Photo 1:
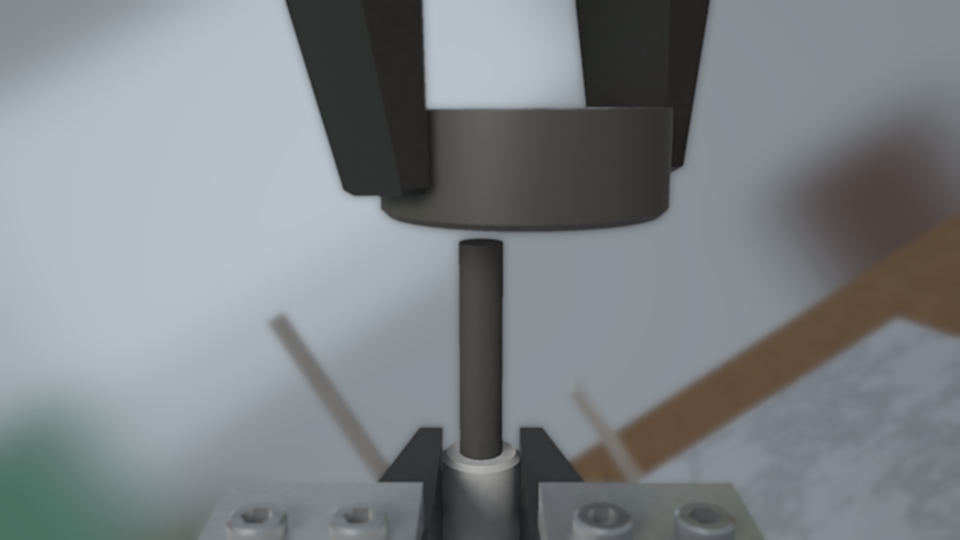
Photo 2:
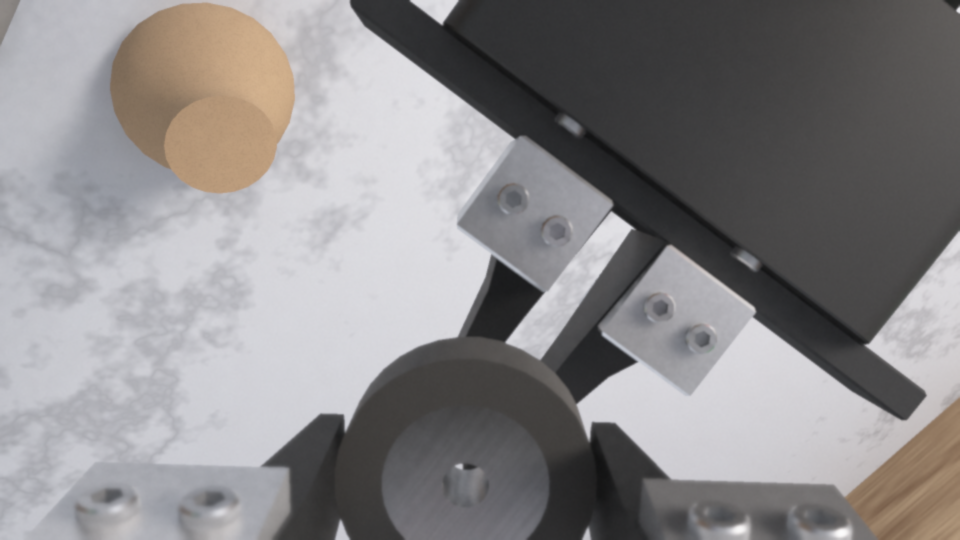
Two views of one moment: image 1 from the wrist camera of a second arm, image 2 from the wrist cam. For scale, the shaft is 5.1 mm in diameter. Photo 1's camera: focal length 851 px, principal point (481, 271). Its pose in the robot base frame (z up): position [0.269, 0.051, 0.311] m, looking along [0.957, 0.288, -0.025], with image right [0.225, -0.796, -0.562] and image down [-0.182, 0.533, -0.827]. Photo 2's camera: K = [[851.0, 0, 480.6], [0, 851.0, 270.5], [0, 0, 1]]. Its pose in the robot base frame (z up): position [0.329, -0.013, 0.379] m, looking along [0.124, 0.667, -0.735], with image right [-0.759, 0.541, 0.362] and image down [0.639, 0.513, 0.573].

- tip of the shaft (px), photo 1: (481, 241)
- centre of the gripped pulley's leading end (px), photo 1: (523, 212)
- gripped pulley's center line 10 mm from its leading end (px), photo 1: (523, 117)
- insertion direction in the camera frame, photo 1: [0.00, 0.98, 0.22]
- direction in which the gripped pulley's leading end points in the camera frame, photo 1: [0.01, 0.98, 0.20]
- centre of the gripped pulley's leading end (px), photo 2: (467, 450)
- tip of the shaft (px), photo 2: (481, 477)
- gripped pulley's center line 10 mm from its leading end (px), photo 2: (465, 482)
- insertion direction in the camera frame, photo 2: [0.00, -0.14, 0.99]
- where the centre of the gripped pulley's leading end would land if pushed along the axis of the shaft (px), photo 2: (467, 440)
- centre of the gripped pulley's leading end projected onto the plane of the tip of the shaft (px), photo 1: (523, 247)
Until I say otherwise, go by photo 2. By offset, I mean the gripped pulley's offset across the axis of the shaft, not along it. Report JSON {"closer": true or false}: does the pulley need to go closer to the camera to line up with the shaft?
{"closer": false}
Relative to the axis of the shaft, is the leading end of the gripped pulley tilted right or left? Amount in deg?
right, 1°
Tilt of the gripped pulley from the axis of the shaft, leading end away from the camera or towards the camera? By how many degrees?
towards, 1°
